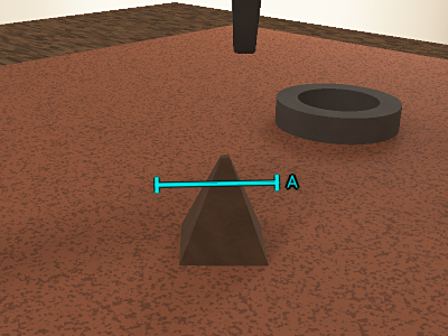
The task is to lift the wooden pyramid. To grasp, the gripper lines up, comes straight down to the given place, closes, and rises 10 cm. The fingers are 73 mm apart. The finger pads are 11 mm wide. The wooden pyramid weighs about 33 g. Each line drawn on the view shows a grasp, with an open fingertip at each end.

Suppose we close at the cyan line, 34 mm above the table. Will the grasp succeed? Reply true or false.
true
